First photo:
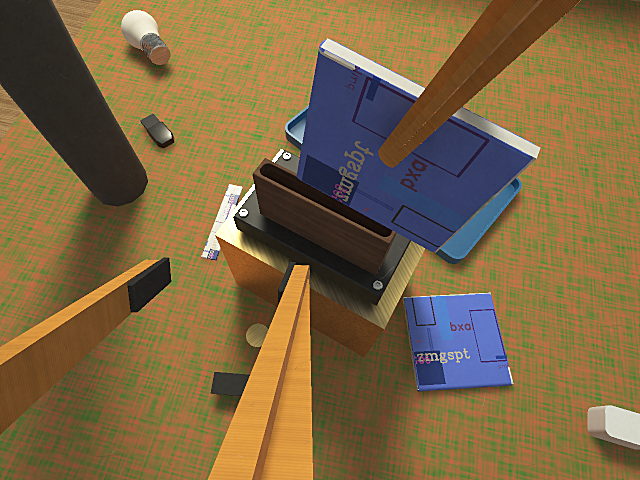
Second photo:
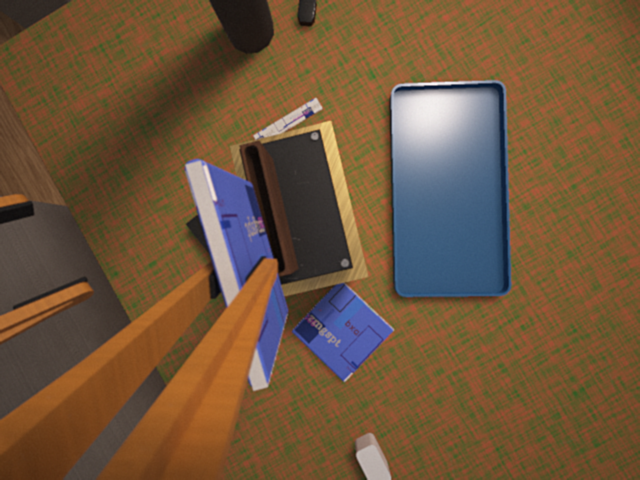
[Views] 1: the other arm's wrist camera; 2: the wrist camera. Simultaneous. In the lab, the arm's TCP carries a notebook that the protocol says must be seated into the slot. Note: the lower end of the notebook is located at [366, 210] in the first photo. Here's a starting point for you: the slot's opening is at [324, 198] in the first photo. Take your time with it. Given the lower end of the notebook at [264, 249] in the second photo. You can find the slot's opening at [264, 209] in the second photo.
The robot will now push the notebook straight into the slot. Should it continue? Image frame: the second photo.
No. Swing the notebook's tail end 3.3° left and 6.0° toward the top of the picture, pivoting on its leading end. Move the notebook 3 mm left and 26 mm toward the top of the picture. Then push it straight in.

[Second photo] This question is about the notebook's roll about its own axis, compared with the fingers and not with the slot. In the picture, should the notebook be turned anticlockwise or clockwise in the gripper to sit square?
clockwise
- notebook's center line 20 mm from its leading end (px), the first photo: [377, 190]
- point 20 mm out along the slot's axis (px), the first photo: [325, 178]
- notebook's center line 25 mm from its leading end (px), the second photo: [257, 255]
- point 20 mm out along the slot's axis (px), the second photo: [257, 205]
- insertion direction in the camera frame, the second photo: [0.04, 0.02, 1.00]
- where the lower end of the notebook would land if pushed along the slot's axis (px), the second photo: [269, 249]
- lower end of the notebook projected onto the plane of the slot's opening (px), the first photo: [363, 223]

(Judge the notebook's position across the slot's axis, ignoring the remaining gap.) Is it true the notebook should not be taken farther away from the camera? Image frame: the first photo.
No
